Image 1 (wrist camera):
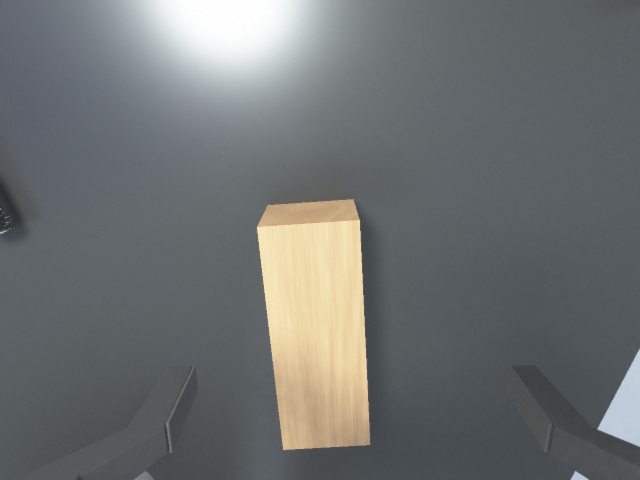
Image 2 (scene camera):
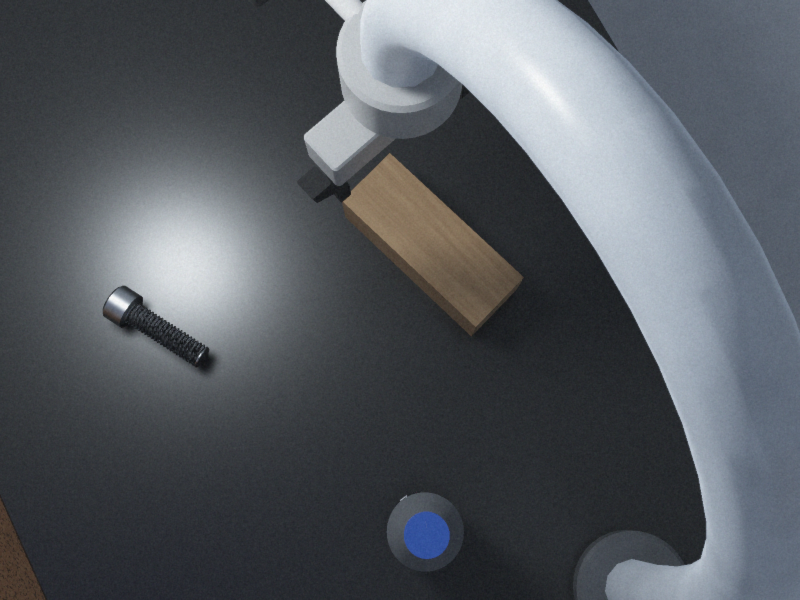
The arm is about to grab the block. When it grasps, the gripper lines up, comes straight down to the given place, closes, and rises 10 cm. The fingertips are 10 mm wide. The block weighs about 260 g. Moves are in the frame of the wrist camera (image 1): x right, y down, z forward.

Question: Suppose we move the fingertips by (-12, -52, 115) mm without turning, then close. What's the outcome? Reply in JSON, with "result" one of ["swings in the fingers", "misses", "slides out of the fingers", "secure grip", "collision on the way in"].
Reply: {"result": "secure grip"}
